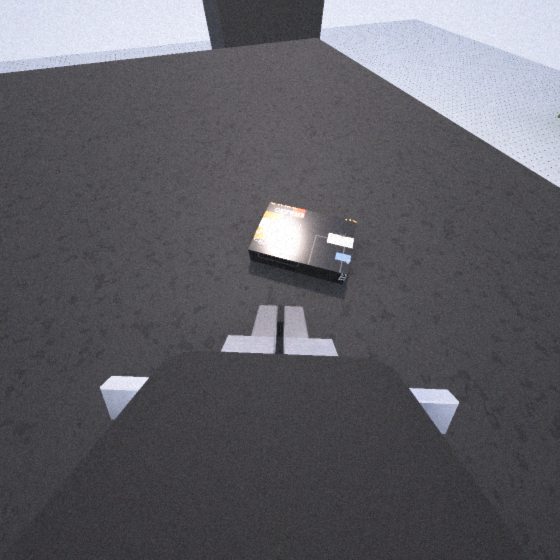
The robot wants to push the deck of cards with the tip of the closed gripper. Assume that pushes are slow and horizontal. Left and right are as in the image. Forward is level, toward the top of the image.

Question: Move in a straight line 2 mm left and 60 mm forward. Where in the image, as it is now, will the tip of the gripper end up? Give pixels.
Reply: [278, 246]

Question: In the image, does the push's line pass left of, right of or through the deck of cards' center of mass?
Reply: Left of it

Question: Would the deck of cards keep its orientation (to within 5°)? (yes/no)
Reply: no
